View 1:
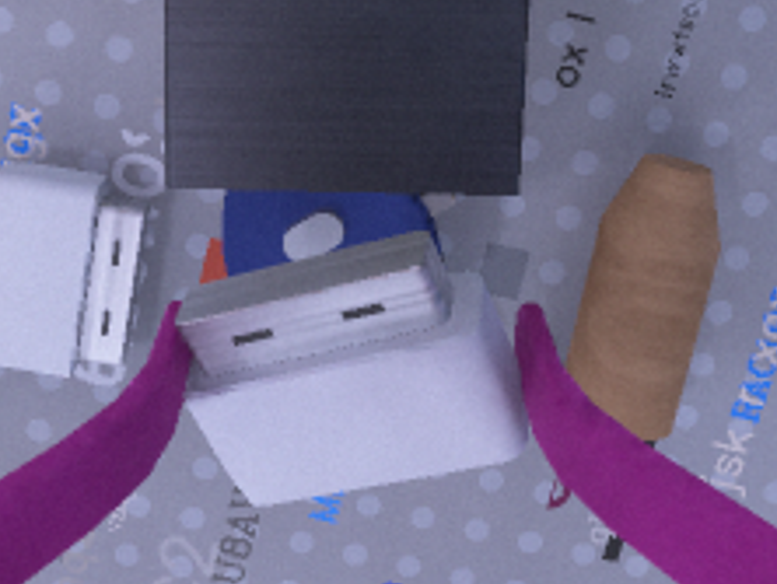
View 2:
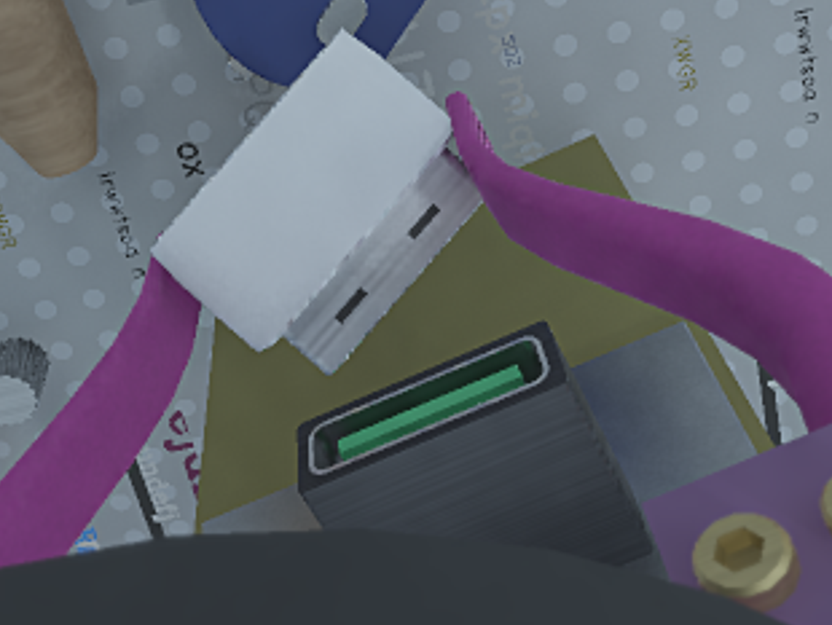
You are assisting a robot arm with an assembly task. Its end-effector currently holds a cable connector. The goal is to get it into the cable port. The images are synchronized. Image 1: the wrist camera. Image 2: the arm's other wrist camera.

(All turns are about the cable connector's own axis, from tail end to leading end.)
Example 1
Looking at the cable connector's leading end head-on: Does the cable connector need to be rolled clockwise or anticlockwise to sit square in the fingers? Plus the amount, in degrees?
8.5° anticlockwise
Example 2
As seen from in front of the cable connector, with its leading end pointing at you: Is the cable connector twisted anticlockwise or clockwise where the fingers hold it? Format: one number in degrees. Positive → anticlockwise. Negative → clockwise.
-8.5
